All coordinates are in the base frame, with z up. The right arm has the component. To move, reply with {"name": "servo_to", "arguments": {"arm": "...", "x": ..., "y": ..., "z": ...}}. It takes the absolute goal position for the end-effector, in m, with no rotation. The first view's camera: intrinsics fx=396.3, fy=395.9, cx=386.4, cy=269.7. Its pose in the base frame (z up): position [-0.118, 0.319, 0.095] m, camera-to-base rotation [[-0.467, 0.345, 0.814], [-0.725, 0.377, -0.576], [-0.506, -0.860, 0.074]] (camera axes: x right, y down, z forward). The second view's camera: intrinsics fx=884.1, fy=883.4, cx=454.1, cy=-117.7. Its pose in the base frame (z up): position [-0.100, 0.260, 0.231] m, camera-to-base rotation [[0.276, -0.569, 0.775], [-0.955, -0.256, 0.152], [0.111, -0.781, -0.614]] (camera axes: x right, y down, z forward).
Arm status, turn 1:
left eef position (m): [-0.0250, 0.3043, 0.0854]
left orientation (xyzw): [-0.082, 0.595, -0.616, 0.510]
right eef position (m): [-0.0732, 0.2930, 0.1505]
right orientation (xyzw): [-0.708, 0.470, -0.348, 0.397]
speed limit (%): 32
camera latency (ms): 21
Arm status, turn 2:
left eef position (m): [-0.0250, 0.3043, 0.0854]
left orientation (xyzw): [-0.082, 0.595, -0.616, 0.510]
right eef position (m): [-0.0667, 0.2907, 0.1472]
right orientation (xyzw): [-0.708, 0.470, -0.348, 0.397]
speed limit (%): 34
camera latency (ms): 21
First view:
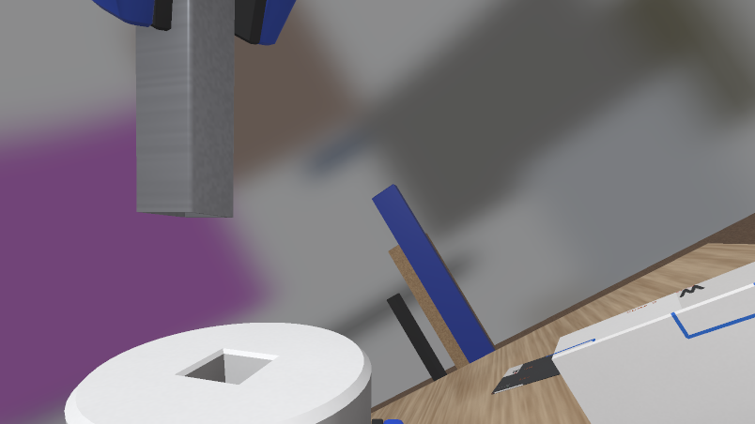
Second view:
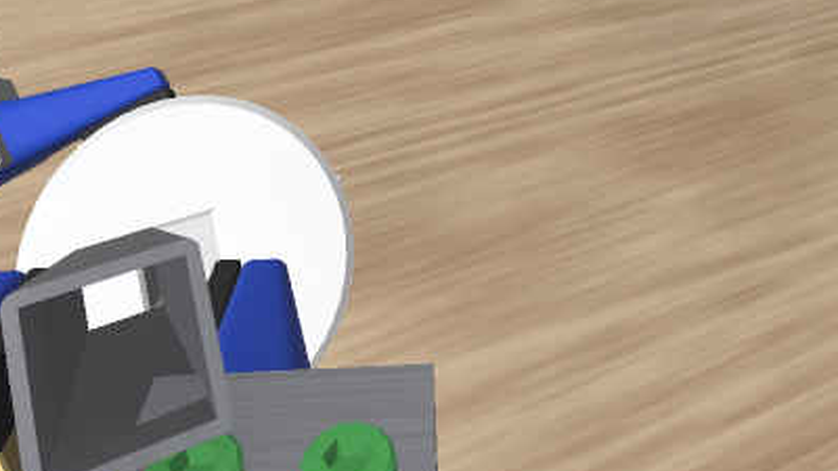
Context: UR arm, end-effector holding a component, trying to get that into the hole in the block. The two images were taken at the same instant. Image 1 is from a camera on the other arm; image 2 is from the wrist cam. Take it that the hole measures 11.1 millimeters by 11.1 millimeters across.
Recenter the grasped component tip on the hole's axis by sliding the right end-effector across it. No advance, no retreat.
{"name": "servo_to", "arguments": {"arm": "right", "x": -0.0651, "y": 0.2854, "z": 0.1463}}

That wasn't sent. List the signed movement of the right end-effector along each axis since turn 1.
[0.0065, -0.0023, -0.0033]
